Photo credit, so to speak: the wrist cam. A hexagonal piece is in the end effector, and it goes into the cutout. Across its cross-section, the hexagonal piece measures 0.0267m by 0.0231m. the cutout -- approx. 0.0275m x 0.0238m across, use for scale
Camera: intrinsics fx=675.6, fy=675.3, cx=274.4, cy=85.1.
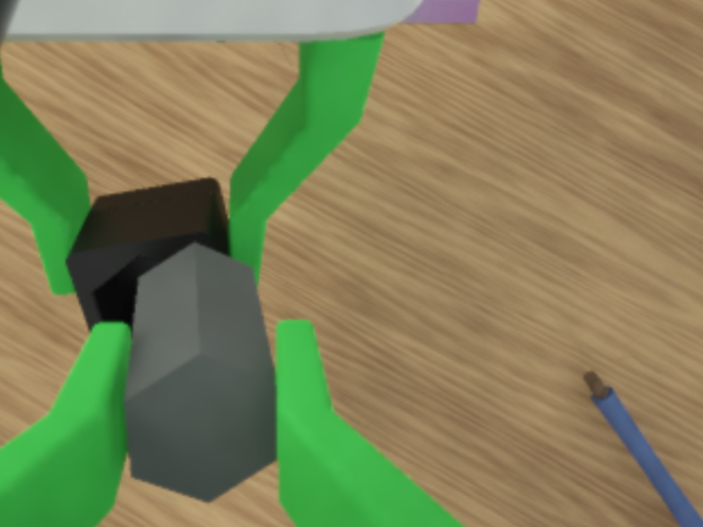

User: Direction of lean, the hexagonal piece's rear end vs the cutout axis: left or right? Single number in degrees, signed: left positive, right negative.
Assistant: -5.7
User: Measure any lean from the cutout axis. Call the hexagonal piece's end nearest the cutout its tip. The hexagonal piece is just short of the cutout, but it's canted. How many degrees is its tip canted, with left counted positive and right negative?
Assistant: +5.7°
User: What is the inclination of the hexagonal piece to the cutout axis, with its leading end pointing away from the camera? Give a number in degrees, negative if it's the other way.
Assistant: 8.6
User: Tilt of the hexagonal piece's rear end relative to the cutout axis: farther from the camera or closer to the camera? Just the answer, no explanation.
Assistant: Closer
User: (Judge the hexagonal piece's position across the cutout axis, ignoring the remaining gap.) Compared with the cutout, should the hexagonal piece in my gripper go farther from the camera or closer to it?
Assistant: It should go farther from the camera.
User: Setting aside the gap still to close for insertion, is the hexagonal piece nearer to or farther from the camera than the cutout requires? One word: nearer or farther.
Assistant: nearer
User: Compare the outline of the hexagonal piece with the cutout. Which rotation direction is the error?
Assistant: Clockwise
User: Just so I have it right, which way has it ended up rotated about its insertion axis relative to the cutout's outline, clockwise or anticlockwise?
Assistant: Clockwise
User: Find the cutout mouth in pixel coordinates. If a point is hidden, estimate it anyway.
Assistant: [156, 311]
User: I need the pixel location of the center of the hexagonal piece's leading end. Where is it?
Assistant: [198, 301]
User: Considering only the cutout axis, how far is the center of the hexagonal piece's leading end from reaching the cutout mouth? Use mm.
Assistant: 2.5 mm
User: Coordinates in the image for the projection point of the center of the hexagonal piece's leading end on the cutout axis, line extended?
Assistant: [154, 319]
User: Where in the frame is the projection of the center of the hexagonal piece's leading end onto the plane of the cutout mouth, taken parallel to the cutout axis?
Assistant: [199, 294]
